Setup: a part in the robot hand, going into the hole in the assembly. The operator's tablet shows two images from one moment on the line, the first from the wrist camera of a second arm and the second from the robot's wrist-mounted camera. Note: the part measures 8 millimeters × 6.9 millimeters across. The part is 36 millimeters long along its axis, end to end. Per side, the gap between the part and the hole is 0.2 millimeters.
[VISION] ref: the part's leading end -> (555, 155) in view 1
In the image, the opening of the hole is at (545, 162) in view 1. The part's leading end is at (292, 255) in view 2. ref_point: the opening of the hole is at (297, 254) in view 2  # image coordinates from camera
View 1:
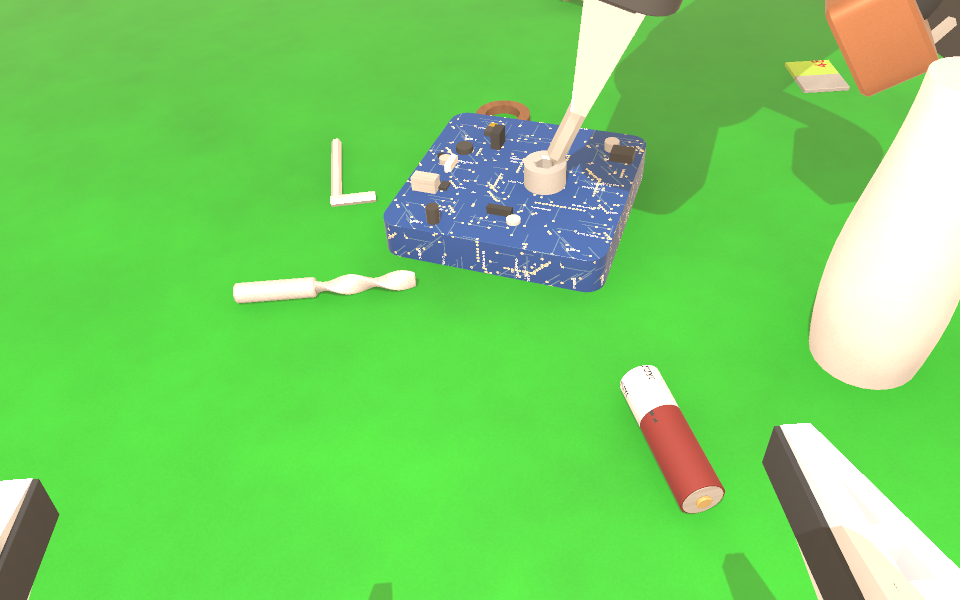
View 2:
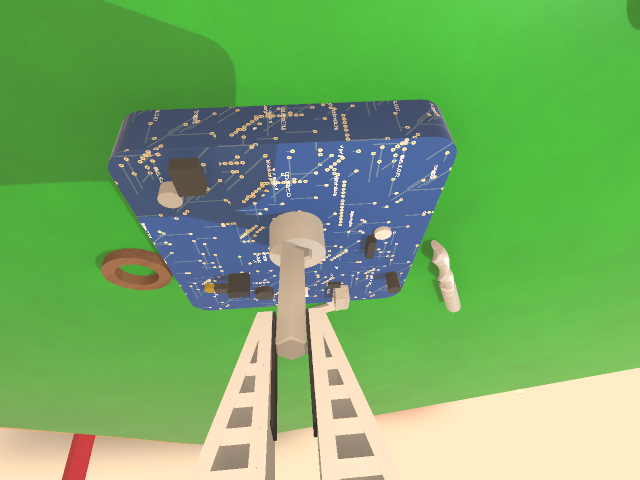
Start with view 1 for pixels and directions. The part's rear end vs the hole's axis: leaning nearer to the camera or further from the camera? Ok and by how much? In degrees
4° nearer

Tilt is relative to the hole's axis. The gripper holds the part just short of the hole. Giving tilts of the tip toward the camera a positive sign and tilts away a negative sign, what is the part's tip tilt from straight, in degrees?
-4°

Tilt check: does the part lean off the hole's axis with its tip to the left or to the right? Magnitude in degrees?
21° left

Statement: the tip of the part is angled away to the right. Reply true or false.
false

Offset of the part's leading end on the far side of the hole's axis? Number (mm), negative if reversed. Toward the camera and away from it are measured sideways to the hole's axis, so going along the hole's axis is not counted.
0.5
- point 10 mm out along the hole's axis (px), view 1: (545, 141)
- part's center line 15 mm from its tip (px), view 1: (569, 128)
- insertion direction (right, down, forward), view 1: [0.04, 0.73, 0.68]
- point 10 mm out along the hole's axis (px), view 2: (299, 282)
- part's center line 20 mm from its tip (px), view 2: (292, 300)
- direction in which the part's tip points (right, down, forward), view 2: [-0.05, -0.55, 0.84]
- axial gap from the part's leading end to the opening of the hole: 2.7 mm
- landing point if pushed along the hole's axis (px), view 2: (292, 248)
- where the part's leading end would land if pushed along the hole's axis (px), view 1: (554, 161)

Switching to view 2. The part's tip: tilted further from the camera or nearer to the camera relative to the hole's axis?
further

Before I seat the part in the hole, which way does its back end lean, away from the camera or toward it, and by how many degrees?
Toward the camera, by 22 degrees.
